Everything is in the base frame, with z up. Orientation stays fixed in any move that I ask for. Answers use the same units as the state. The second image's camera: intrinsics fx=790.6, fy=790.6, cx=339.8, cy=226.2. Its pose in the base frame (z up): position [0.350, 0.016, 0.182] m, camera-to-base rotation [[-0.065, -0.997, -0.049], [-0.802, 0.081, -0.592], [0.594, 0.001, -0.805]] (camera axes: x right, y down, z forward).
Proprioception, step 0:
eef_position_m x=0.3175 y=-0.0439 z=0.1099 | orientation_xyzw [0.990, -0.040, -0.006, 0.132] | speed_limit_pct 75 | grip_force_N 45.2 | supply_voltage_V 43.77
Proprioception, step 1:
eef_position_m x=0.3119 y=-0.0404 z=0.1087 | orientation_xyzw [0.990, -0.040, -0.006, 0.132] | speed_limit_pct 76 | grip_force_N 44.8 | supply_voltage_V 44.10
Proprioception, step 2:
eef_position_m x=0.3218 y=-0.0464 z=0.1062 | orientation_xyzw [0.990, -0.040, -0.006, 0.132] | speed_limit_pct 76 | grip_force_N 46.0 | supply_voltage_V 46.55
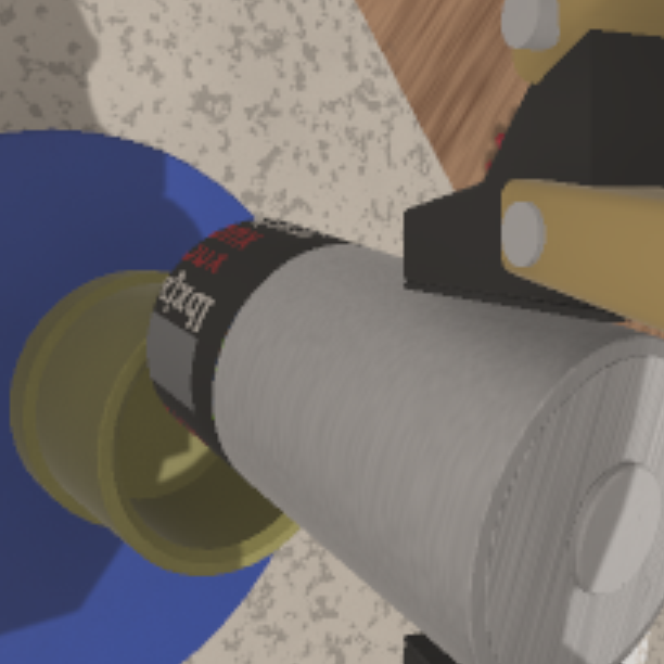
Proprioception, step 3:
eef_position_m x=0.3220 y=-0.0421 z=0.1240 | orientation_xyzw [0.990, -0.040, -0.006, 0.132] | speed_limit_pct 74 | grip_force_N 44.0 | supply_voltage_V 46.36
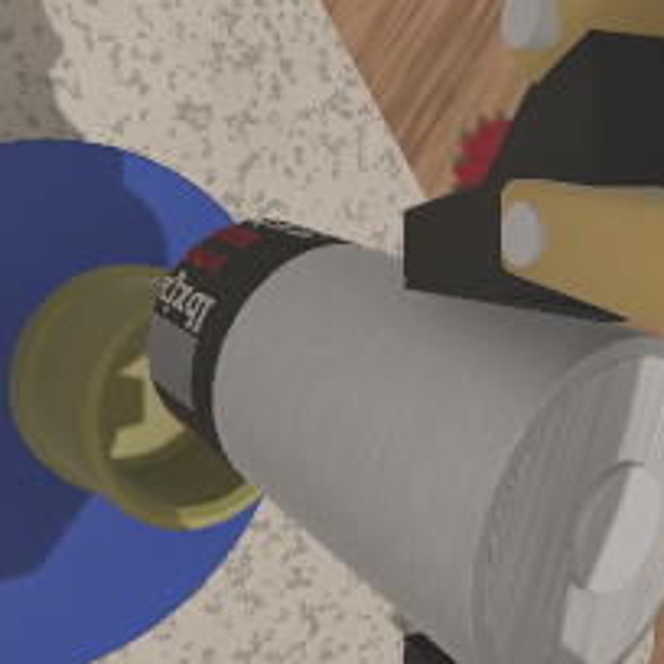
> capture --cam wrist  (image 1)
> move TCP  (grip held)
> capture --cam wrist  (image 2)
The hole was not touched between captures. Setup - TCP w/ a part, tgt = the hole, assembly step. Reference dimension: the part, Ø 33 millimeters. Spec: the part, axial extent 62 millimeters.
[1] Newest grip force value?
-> 44.0 N

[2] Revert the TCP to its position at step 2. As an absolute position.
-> x=0.3218 y=-0.0464 z=0.1062

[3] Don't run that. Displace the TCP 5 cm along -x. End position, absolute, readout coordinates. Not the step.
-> x=0.2720 y=-0.0421 z=0.1240
